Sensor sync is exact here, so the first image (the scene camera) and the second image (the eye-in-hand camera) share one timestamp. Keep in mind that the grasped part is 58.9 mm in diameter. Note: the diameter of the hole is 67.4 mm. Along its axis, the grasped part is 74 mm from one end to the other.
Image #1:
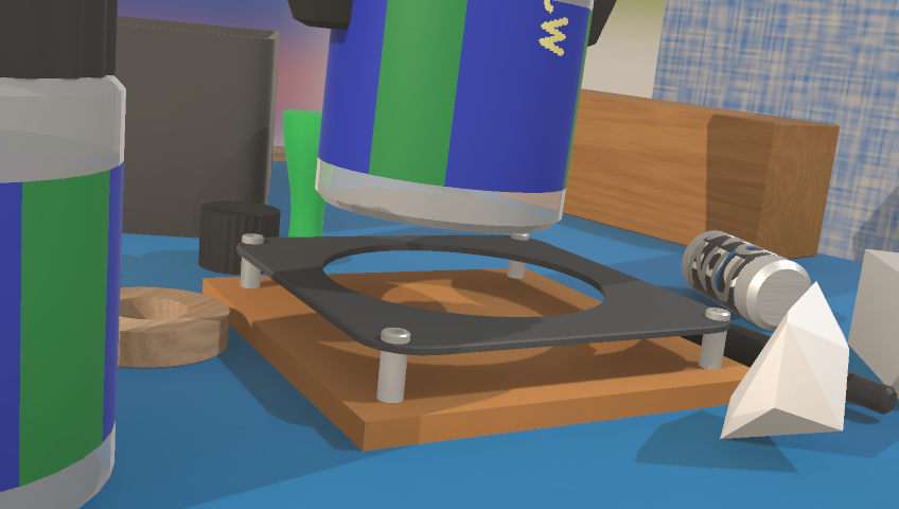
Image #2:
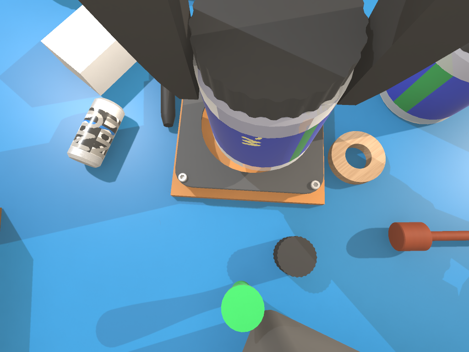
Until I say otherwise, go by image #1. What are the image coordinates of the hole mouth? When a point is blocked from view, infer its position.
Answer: (464, 276)
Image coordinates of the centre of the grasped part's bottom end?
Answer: (437, 208)
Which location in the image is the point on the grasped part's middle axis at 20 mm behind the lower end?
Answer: (448, 125)
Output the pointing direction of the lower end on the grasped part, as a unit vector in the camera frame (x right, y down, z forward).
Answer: [-0.12, 0.97, 0.19]
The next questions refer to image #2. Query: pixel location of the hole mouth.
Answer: (253, 122)
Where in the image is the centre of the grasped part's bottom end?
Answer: (262, 123)
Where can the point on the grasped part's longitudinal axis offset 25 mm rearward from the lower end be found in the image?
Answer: (265, 101)
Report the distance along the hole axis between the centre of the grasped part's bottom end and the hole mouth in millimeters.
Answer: 15 mm
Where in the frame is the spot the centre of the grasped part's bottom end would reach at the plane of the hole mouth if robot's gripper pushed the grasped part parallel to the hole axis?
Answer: (260, 133)
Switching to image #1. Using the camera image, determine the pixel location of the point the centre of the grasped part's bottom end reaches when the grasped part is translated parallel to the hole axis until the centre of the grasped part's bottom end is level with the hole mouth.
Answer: (431, 269)
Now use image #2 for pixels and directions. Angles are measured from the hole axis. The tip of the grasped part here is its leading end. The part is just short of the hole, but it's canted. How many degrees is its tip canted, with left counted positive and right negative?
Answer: -1.8°
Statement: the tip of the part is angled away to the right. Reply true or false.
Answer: true
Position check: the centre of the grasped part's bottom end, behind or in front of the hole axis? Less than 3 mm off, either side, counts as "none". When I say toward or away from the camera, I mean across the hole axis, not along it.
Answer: in front
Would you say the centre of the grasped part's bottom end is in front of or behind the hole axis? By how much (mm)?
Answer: 7 mm in front
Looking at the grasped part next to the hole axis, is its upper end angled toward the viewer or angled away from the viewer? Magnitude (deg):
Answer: 0.4 degrees toward
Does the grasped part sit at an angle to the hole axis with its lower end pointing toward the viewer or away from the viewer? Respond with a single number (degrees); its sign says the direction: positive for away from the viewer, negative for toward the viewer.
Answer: 0.4
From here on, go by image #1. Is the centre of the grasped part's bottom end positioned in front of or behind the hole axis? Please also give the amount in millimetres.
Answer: 4 mm behind
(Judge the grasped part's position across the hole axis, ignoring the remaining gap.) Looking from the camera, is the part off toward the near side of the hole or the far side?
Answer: Far side
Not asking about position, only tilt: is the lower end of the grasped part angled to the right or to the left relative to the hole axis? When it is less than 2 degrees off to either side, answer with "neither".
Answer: neither
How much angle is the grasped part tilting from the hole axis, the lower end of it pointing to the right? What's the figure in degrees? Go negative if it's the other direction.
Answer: -1.5
